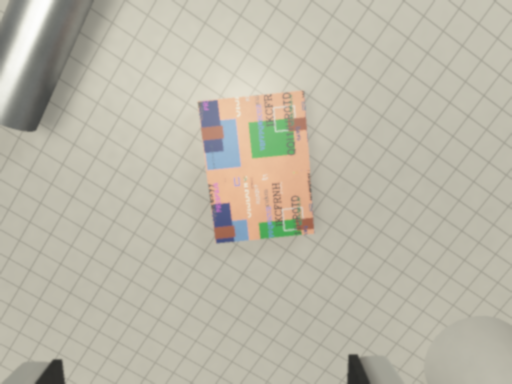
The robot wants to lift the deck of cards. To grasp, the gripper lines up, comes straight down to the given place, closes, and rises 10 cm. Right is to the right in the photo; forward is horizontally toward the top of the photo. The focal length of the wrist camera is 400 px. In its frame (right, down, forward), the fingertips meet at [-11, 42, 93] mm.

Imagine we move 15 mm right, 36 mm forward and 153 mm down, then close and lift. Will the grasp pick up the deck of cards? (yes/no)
yes

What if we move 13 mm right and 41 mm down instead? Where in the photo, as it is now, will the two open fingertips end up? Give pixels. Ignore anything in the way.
[159, 293] and [355, 290]

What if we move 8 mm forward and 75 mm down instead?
[145, 236] and [303, 234]

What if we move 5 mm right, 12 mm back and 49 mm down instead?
[143, 312] and [325, 309]

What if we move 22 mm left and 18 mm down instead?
[13, 333] and [251, 330]

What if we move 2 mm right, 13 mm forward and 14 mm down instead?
[92, 294] and [344, 290]
